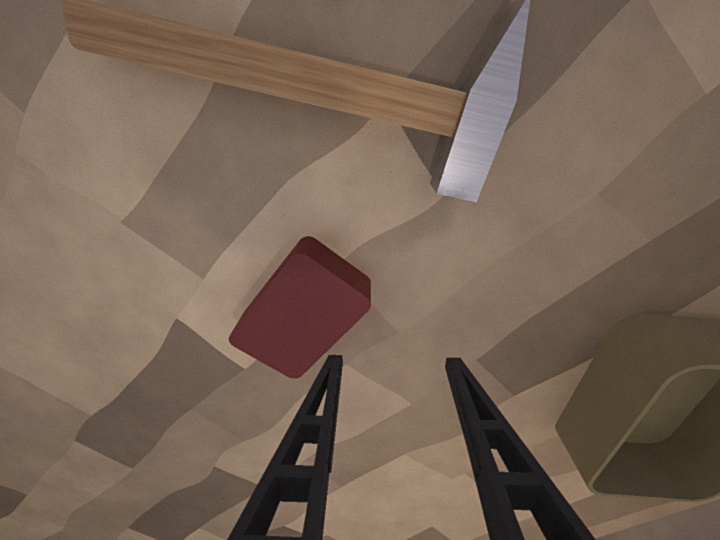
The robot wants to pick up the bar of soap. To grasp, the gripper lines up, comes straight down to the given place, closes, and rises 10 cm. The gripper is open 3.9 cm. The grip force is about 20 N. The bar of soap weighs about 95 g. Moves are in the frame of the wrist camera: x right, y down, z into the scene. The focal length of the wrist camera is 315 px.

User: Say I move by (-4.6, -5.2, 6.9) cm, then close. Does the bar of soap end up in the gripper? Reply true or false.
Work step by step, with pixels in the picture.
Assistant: Open fingertips: (273, 240) and (337, 241)
Their height above the table: 0.6 cm
Way in: clear.
The fingers overlap it by 1.9 cm from their tips.
They only catch its edge, so the first finger pushes it aside.
Answer: false

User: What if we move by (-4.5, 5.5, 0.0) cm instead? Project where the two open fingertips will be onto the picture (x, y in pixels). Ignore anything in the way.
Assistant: (226, 504) and (327, 508)

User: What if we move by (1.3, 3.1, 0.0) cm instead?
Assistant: (377, 440) and (480, 444)

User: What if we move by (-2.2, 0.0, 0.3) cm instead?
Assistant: (287, 357) and (387, 360)

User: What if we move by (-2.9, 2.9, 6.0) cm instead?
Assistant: (297, 380) and (365, 381)
